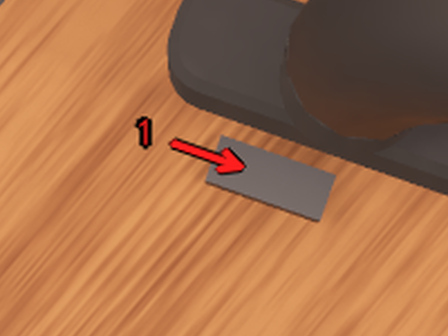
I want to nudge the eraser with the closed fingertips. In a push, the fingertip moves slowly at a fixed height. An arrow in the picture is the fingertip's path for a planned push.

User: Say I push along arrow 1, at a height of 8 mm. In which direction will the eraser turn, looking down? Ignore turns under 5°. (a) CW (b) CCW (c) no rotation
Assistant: c
